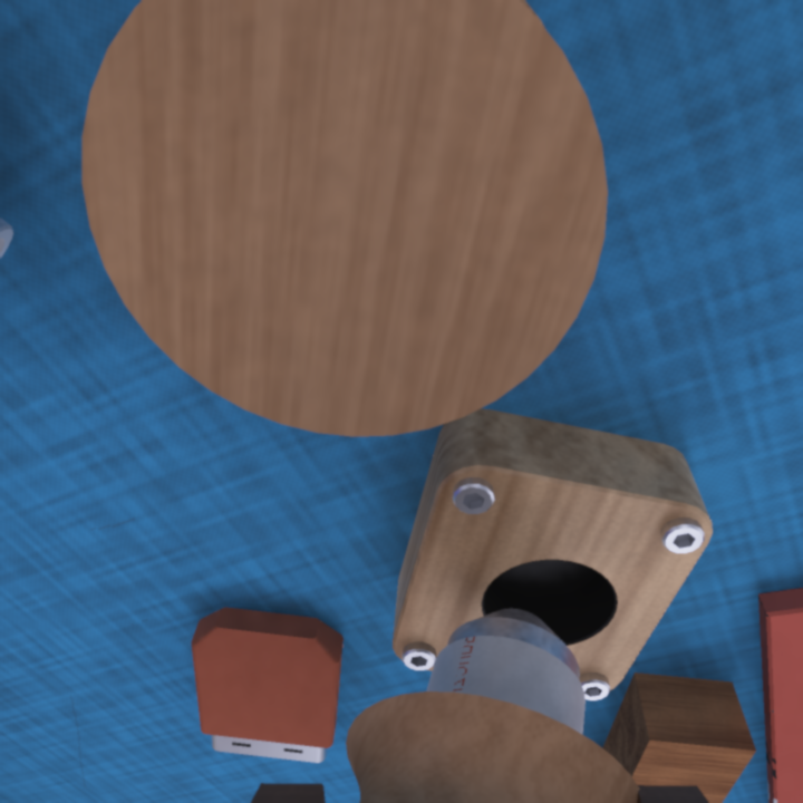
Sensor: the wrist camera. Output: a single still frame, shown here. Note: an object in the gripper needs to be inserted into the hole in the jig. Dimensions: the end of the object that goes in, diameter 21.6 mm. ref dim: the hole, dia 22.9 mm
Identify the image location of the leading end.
(517, 629)

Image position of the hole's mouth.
(548, 605)

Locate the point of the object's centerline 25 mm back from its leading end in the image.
(491, 771)

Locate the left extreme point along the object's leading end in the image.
(488, 625)

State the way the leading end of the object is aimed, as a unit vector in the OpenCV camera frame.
[0.27, -0.54, 0.80]

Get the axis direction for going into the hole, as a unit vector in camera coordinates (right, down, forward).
[0.06, -0.56, 0.82]

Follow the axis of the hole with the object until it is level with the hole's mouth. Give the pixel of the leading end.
(515, 604)

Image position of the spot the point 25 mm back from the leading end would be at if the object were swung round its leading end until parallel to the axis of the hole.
(529, 778)

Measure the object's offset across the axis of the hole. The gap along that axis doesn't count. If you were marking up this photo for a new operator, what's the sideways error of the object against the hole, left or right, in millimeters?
Left, 5.7 mm

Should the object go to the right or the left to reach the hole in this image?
The right

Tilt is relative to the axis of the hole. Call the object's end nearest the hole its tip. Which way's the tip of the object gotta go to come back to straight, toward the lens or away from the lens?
Toward

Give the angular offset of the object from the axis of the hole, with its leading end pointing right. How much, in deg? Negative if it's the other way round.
12

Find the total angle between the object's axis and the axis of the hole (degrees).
12°
